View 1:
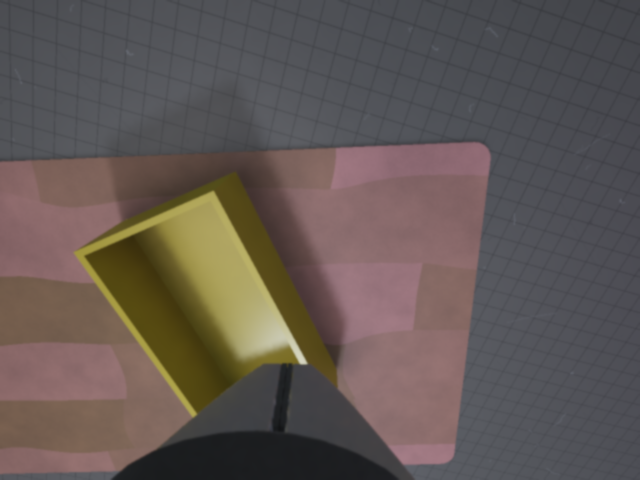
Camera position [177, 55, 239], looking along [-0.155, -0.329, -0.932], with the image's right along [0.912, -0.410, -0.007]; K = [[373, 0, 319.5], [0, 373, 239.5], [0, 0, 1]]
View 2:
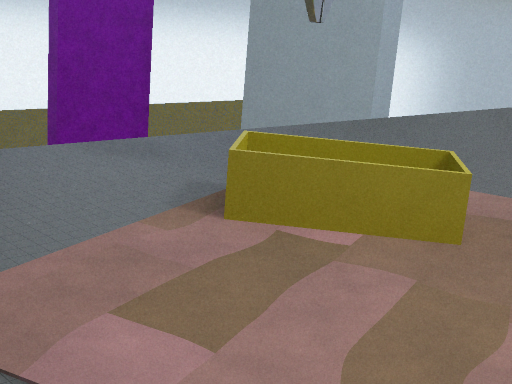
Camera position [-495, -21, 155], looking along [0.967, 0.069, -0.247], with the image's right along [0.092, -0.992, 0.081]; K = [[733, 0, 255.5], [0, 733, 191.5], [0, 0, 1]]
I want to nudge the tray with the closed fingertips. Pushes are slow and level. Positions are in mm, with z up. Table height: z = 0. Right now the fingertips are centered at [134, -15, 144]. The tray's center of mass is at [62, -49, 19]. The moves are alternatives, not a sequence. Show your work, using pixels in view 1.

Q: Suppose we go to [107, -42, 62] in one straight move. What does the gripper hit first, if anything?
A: Path of the gripper's tip: [287, 370] to [278, 320]
Height above the table: 144 mm to 62 mm
Nothing is in the way.
Answer: Nothing

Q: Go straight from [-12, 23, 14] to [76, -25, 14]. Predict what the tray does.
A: Center of mass: [231, 316]
Path: [83, 265] to [233, 276]
Looking along the push, its line passes 28 mm left of the center of mass.
Pushing on the left turns it clockwise.
Answer: It slides, and turns clockwise by about 40° (seen from above).
